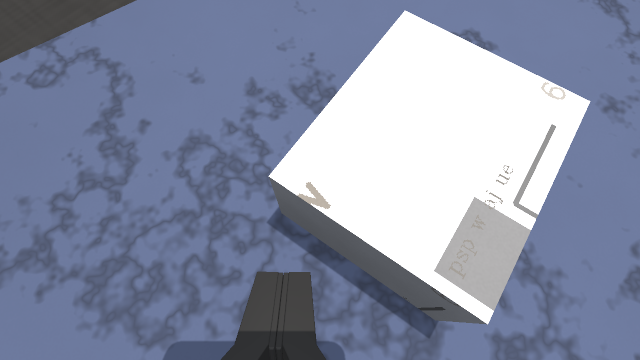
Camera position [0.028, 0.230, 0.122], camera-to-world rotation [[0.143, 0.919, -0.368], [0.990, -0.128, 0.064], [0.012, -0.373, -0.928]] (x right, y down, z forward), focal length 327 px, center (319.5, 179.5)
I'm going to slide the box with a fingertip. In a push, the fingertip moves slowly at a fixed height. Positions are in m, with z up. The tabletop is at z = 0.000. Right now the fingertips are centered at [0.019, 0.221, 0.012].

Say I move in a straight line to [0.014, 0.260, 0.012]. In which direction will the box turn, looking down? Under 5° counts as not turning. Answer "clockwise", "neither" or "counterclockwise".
counterclockwise

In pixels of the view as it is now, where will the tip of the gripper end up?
[398, 253]

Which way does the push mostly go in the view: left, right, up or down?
right

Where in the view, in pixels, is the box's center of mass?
[419, 162]

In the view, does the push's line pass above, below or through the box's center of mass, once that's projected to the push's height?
Below it
